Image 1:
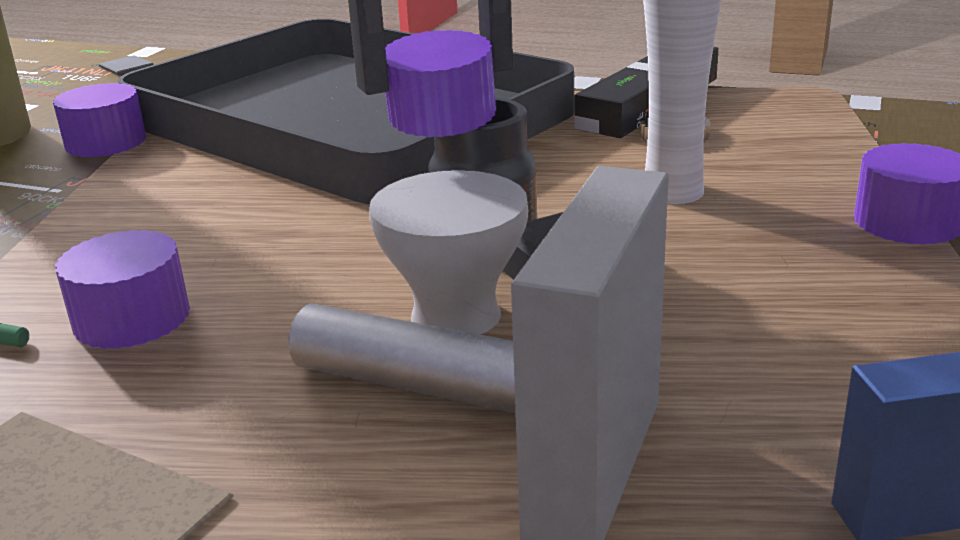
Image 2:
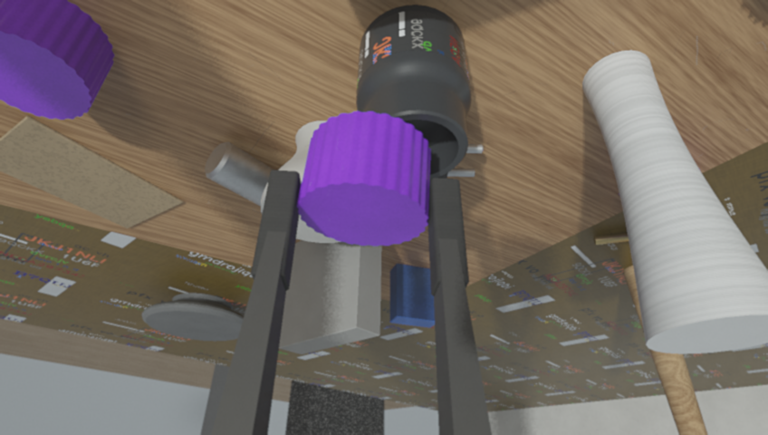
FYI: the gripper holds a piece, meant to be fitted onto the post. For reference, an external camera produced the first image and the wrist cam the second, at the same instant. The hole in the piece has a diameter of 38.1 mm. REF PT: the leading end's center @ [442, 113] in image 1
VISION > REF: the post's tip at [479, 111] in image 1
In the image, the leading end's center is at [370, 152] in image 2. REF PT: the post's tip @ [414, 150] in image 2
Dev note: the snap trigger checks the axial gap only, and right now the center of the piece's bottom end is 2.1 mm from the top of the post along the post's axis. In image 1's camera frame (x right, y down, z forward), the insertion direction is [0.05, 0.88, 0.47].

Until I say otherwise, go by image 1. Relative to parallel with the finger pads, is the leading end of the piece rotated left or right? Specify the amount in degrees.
3.6° right
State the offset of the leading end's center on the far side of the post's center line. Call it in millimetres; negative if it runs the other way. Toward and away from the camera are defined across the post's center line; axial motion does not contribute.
-5.7
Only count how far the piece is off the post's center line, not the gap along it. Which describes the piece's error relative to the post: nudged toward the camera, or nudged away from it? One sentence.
It's nudged toward the camera.
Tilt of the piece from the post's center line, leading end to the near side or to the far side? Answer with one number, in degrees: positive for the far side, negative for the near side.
5.1
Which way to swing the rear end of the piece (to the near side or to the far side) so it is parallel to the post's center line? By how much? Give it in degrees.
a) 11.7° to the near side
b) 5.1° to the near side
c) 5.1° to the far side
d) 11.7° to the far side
c
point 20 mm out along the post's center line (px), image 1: [477, 62]
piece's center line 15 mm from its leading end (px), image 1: [438, 77]
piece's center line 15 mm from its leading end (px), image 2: [366, 189]
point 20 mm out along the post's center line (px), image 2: [416, 197]
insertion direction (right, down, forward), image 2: [0.01, -0.85, 0.53]
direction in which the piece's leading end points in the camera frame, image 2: [0.08, -0.88, 0.47]
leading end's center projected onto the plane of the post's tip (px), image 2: [370, 148]
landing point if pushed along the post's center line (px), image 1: [442, 118]
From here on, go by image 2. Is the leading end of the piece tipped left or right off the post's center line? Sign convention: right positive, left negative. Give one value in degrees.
3.9
